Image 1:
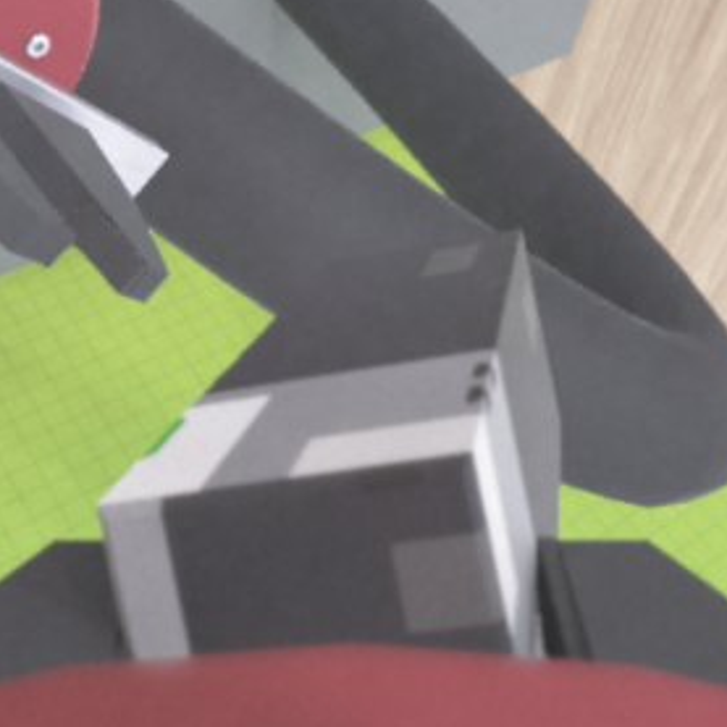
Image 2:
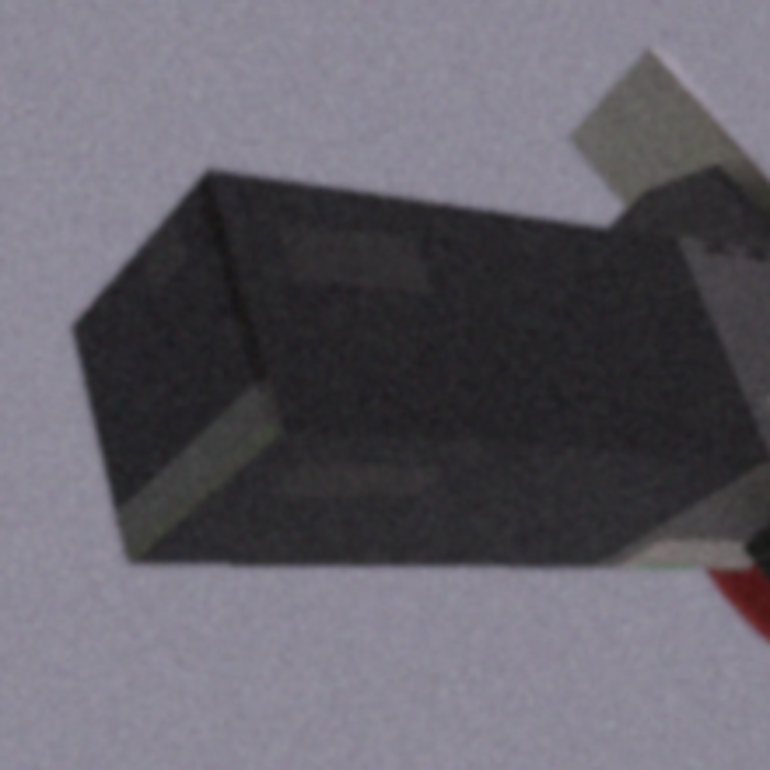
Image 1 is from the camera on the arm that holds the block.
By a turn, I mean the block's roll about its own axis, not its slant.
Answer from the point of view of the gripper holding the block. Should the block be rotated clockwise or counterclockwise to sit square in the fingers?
clockwise

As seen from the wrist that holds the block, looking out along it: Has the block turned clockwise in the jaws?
no

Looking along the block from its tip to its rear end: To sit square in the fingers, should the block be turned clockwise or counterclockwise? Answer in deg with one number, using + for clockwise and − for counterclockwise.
-12

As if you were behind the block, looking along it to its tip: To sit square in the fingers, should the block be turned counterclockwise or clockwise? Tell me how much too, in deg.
clockwise, 12 degrees
